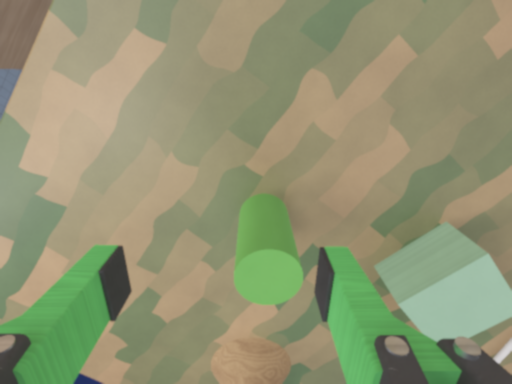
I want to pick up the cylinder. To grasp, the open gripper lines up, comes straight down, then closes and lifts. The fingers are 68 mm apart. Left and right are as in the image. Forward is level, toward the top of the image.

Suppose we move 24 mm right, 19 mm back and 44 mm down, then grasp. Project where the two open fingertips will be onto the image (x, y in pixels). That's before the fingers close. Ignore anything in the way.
[213, 243] and [340, 244]

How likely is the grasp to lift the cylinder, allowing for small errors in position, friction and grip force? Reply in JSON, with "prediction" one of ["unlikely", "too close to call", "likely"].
{"prediction": "too close to call"}

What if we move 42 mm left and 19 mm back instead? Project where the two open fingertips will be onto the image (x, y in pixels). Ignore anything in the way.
[26, 310] and [204, 311]

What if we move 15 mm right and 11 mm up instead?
[159, 289] and [368, 291]

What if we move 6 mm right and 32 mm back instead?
[156, 333] and [324, 334]
